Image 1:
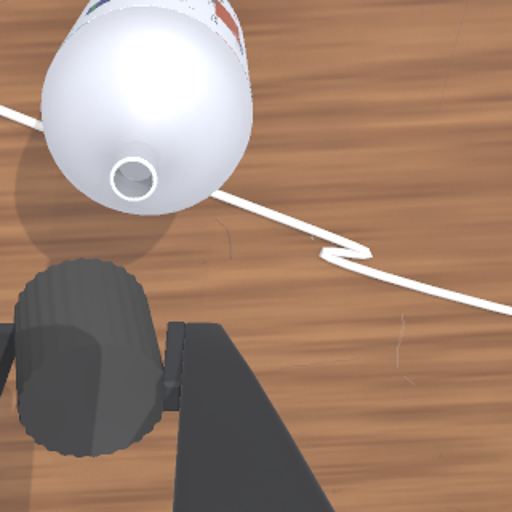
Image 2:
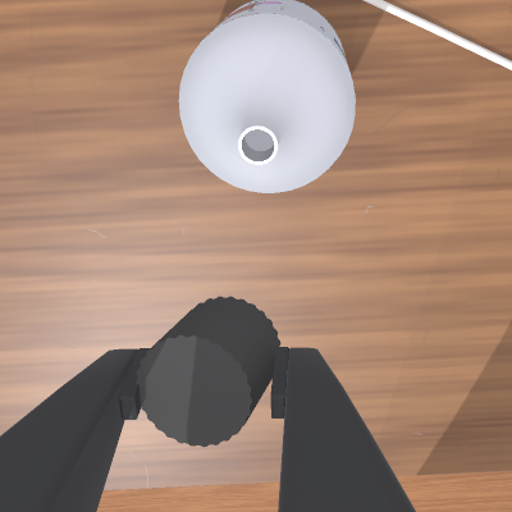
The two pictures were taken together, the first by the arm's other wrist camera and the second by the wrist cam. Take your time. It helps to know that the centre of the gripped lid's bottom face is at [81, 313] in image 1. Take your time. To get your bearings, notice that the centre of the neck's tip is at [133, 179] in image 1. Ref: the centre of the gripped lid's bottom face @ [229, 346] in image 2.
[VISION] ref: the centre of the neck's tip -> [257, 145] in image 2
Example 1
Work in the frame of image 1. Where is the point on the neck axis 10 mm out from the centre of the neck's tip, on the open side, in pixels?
[129, 196]
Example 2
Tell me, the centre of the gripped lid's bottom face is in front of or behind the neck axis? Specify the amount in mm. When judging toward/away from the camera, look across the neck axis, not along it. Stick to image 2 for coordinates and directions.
Behind, 13.1 mm
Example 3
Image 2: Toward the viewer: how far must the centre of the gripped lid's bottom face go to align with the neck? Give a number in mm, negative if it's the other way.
+13.1
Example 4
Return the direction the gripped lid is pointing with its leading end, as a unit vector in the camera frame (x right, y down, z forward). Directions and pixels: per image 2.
[0.19, -0.28, 0.94]
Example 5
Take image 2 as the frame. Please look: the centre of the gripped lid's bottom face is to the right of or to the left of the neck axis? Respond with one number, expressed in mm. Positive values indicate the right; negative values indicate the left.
+3.3
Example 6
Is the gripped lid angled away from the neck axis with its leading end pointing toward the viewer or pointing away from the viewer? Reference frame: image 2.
Away
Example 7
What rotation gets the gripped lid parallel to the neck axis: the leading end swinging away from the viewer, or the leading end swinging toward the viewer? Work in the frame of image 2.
Toward
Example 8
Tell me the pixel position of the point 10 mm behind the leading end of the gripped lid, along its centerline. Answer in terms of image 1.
[88, 359]
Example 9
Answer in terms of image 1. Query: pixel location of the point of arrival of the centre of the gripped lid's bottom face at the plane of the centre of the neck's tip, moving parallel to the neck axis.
[130, 123]
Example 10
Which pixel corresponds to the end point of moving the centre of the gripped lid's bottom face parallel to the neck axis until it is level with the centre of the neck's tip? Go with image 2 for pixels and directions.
[259, 192]
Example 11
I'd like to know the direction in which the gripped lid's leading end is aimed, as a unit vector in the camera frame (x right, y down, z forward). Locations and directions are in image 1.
[-0.21, -0.52, 0.83]
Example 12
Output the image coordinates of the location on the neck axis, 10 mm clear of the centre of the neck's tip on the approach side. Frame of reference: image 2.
[255, 155]
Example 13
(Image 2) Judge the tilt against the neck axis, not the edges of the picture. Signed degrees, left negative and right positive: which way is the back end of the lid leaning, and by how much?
-13°
